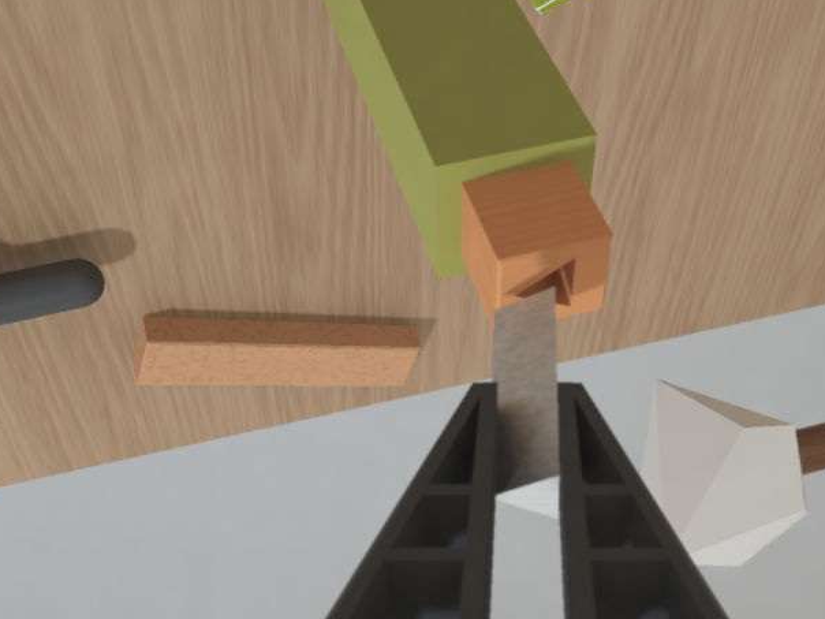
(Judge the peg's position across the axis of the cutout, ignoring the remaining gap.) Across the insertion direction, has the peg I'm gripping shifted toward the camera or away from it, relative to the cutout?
It has shifted toward the camera.

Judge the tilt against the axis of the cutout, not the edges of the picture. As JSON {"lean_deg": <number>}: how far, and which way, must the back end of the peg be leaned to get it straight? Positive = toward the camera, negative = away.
{"lean_deg": -7.5}

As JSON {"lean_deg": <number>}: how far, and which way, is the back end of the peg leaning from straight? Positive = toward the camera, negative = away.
{"lean_deg": 7.5}

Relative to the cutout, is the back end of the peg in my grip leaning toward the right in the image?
No

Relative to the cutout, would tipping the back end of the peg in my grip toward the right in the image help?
Yes

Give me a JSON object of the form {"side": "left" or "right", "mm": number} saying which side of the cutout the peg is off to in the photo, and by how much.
{"side": "left", "mm": 4}

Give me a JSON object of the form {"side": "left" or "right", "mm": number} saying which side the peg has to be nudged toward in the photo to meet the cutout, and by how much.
{"side": "right", "mm": 4}
